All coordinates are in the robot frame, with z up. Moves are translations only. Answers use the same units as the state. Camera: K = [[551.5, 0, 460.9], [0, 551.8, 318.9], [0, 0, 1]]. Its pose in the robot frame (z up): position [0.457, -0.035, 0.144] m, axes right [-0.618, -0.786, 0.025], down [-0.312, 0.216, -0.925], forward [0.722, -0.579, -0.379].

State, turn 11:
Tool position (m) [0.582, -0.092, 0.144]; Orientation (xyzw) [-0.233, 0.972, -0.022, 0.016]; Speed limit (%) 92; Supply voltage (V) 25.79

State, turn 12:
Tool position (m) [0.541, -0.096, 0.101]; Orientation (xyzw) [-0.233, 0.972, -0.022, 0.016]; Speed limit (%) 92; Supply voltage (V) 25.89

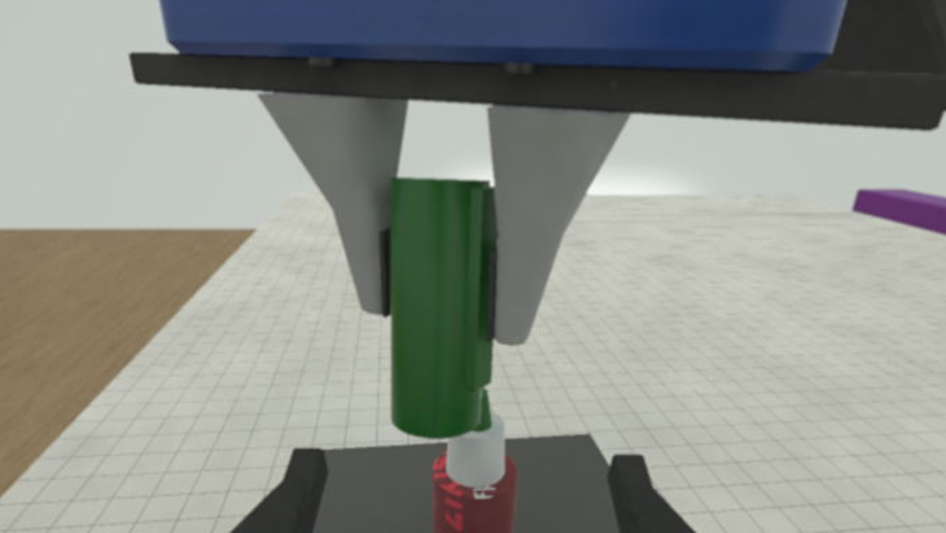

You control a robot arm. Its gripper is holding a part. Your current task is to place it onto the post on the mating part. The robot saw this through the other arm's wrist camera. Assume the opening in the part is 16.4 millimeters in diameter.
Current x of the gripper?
0.541 m
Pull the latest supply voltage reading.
25.89 V
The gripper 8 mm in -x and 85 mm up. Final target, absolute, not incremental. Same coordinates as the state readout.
[0.533, -0.096, 0.186]
